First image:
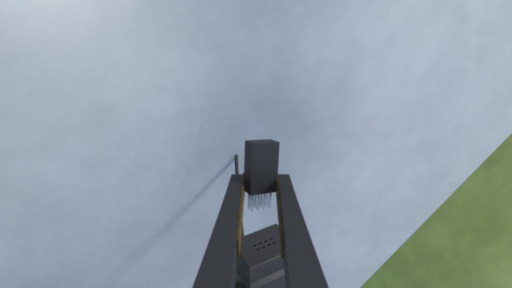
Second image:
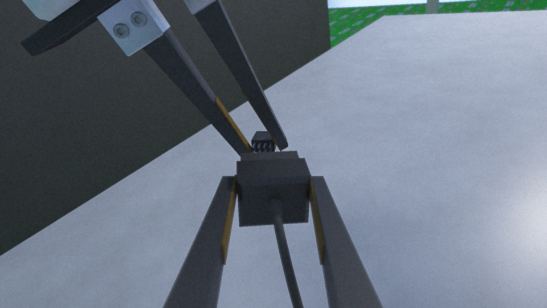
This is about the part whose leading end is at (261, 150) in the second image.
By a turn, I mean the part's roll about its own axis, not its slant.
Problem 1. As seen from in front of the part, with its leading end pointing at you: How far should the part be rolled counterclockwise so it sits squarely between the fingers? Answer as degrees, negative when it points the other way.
28

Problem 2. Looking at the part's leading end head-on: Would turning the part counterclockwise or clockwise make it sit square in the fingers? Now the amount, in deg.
28° counterclockwise

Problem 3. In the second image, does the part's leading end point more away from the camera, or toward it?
toward
